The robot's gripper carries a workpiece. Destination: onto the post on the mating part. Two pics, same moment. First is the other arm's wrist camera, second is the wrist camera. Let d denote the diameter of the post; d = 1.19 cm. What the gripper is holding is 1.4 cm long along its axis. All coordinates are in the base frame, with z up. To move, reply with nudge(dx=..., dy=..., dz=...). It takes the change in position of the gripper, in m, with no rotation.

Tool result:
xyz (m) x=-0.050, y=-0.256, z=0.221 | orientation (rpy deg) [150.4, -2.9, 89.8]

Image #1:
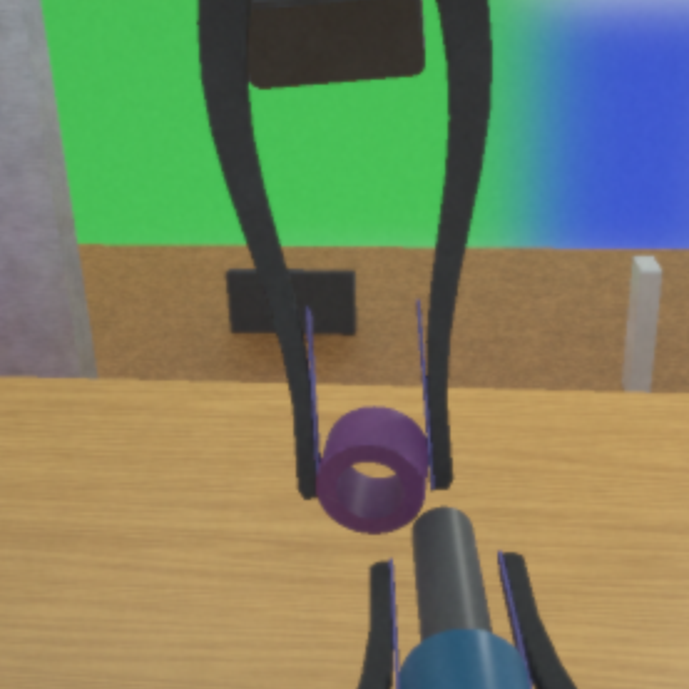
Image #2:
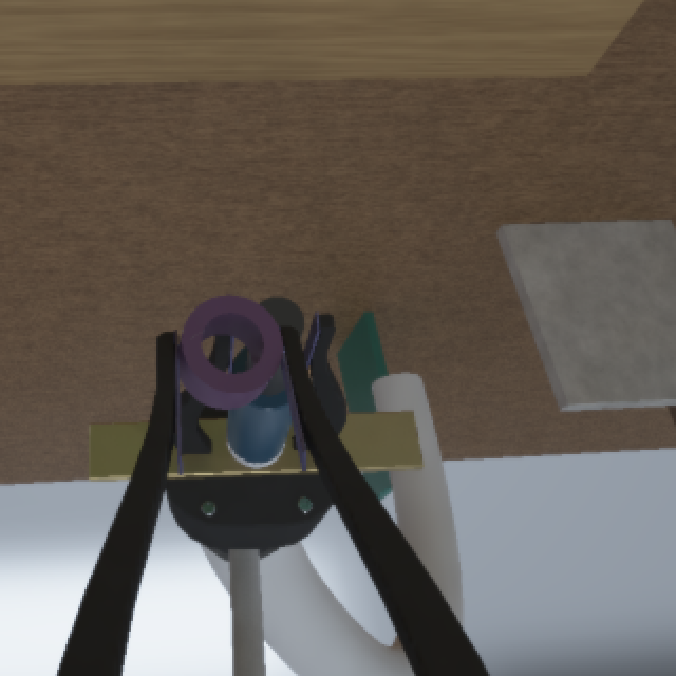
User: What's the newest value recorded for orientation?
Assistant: [150.4, -2.9, 89.8]

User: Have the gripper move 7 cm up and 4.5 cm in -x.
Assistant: nudge(dx=-0.045, dy=0.000, dz=0.070)
